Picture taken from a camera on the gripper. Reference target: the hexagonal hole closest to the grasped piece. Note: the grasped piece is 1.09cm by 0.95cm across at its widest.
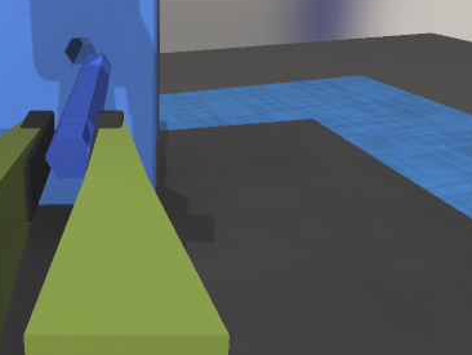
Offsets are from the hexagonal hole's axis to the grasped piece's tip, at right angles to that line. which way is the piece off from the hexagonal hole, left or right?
right
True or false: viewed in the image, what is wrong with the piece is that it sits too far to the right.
True
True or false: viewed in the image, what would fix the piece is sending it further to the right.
False
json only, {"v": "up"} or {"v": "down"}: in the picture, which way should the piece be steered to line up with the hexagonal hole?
{"v": "up"}
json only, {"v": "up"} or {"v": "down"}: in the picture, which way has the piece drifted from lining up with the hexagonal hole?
{"v": "down"}
